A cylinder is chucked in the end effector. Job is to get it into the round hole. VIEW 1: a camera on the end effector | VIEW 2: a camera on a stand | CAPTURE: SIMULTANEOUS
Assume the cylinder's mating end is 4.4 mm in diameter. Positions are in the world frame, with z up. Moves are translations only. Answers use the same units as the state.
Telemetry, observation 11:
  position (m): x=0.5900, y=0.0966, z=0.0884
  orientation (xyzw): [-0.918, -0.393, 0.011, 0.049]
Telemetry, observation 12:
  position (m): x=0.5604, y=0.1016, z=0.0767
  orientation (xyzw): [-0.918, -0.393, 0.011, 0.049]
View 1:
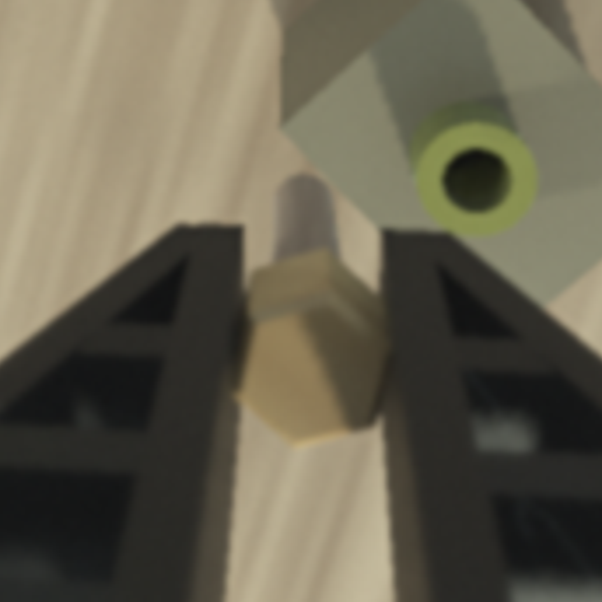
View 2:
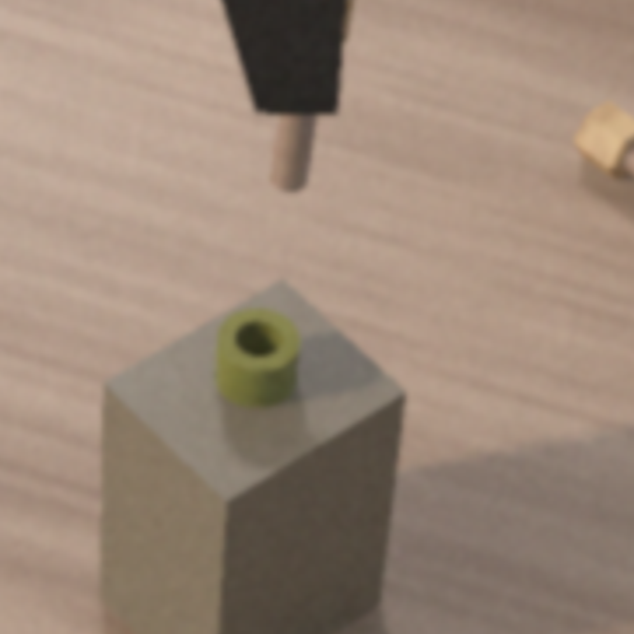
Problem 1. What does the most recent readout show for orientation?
[-0.918, -0.393, 0.011, 0.049]
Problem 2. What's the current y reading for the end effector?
0.1016
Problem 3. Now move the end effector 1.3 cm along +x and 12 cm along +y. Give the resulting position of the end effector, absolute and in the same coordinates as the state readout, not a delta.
x=0.5734, y=0.2216, z=0.0767
